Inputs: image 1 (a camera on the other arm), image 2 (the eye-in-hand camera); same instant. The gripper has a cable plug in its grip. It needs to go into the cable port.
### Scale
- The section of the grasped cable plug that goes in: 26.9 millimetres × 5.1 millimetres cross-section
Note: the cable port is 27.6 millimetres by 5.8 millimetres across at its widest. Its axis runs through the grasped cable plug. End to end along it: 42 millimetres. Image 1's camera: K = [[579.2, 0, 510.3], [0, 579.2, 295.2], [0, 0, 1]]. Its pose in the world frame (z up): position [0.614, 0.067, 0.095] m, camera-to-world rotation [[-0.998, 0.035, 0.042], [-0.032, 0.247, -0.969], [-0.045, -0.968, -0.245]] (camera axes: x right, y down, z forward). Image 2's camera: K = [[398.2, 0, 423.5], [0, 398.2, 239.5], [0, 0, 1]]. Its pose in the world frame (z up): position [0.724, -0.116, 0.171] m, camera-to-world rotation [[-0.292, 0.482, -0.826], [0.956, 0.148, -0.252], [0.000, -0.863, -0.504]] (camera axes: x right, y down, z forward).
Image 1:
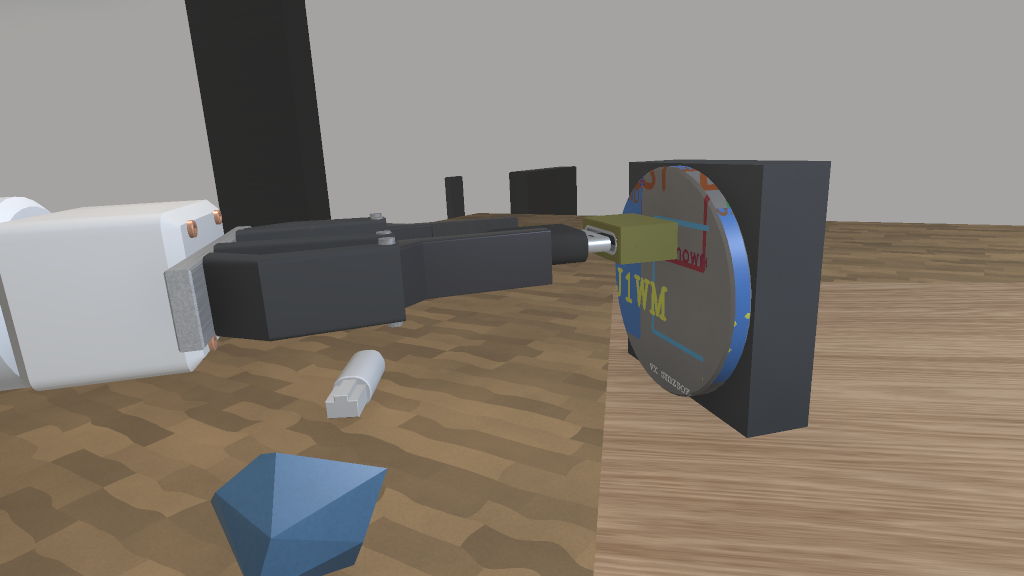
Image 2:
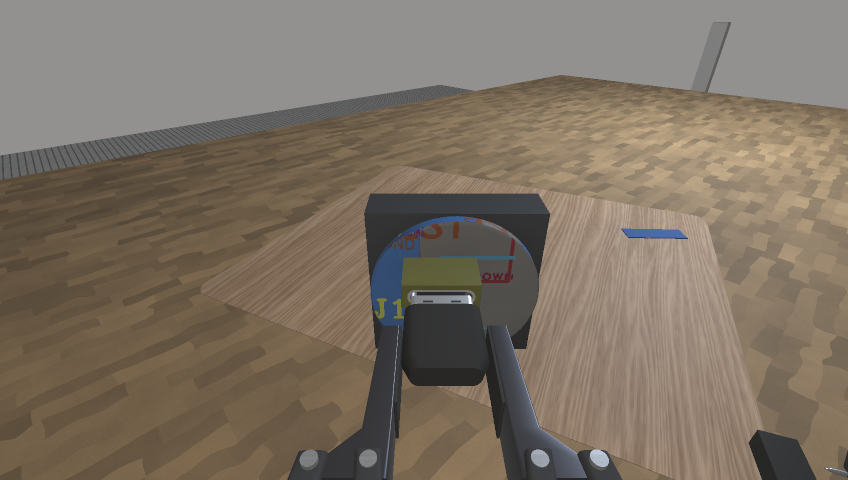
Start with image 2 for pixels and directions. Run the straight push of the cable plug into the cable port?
Yes. It's lined up and straight, so slide it straight in.

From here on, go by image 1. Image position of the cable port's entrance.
(599, 239)

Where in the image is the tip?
(596, 239)

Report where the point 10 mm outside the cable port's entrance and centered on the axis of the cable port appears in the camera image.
(574, 241)

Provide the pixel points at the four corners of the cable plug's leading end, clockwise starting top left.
(582, 228), (611, 237), (611, 251), (582, 241)

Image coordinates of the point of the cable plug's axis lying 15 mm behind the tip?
(558, 243)

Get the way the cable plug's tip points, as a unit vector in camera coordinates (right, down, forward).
[0.96, -0.11, 0.24]

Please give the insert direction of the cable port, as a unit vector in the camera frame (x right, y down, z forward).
[0.97, -0.10, 0.24]

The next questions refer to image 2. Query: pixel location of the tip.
(441, 299)

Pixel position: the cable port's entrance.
(441, 297)

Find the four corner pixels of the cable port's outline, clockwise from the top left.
(410, 291), (472, 292), (472, 302), (410, 302)

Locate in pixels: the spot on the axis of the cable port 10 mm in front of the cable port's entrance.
(442, 312)

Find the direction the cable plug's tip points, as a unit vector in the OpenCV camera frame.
[0.00, -0.50, 0.86]

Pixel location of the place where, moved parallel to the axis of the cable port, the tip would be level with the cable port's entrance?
(441, 297)

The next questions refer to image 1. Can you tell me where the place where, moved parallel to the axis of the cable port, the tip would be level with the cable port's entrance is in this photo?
(599, 239)
